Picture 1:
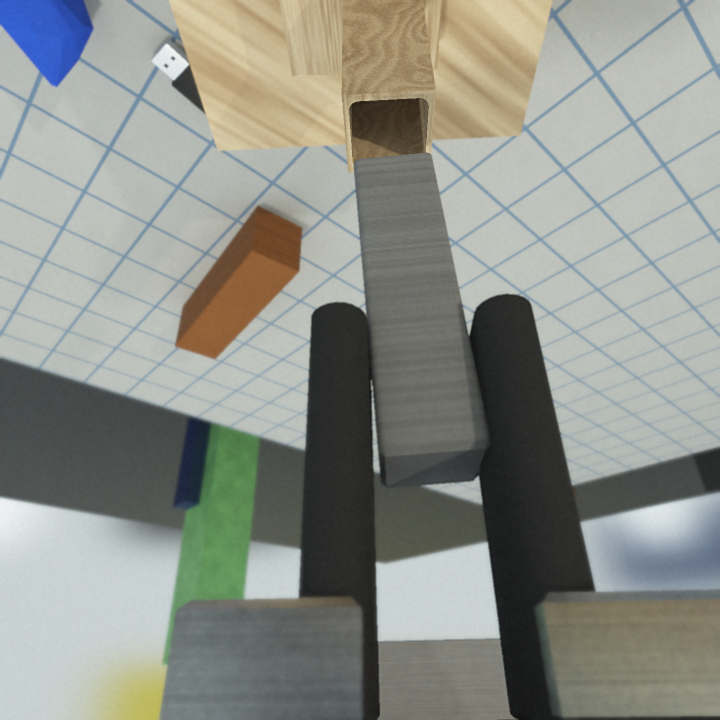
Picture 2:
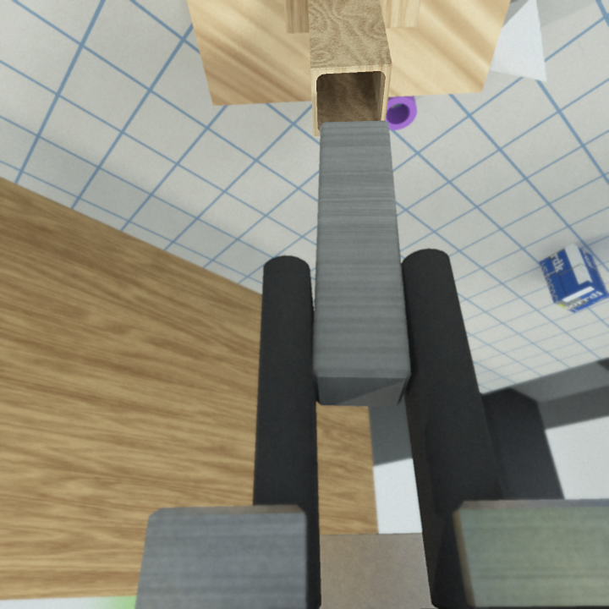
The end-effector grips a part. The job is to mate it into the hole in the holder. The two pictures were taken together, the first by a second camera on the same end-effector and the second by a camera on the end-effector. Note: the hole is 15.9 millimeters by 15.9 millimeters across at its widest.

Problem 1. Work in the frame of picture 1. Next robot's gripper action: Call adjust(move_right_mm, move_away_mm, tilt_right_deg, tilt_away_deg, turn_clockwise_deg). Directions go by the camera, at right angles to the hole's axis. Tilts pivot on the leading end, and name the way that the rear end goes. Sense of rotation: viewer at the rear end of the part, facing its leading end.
adjust(-0.1, 0.1, -3, 0, 1)
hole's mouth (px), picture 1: [388, 135]
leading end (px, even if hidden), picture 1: [392, 184]
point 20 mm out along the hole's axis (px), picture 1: [393, 202]
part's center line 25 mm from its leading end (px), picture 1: [406, 284]
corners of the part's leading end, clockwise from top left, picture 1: [357, 159], [427, 153], [424, 206], [361, 212]
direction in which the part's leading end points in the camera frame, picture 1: [-0.06, -0.85, 0.52]
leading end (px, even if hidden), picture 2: [353, 147]
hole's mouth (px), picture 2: [349, 104]
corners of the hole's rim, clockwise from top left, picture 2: [316, 74], [386, 70], [379, 130], [317, 133]
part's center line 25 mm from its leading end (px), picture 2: [355, 233]
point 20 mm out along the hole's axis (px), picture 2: [355, 160]
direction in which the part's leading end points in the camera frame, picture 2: [0.04, -0.85, 0.52]
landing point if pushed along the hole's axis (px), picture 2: [349, 104]
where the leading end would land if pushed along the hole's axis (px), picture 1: [389, 134]
